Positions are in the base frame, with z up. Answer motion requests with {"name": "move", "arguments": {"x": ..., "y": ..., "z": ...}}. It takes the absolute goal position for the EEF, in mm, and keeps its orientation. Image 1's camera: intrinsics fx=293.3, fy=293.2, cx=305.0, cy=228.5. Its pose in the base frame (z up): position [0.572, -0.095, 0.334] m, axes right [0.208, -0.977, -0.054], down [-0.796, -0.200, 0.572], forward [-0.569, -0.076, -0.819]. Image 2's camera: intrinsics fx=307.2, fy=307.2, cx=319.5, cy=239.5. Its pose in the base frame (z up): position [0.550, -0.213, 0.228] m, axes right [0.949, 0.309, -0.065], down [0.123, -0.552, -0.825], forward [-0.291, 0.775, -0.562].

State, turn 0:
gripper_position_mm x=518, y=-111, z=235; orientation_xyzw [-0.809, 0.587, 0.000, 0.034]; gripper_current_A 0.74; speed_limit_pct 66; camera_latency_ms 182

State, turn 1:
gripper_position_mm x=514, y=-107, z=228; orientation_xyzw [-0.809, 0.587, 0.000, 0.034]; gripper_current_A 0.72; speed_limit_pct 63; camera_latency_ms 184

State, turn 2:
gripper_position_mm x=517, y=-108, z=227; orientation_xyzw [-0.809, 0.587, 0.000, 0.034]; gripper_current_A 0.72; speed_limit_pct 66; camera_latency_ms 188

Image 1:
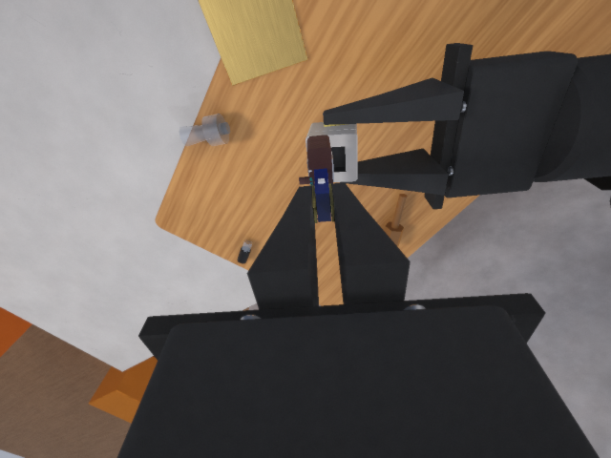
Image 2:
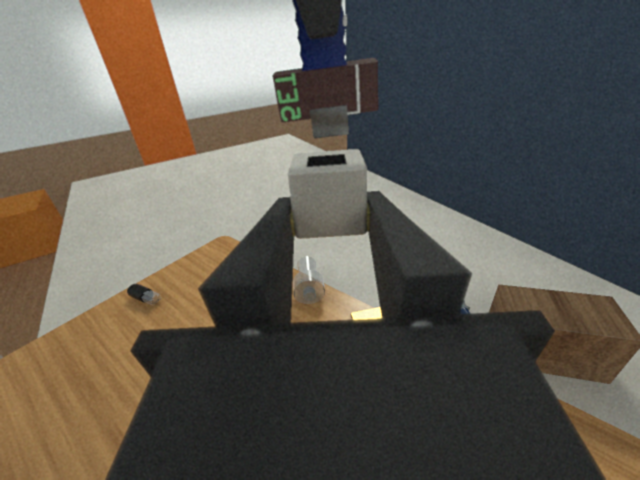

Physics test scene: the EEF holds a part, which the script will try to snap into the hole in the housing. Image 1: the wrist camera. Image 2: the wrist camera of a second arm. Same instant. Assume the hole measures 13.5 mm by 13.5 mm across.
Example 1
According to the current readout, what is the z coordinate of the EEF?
227 mm

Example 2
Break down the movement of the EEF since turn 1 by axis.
x=3, y=-1, z=-1

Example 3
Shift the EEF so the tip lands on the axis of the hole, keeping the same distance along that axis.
{"name": "move", "arguments": {"x": 517, "y": -114, "z": 227}}
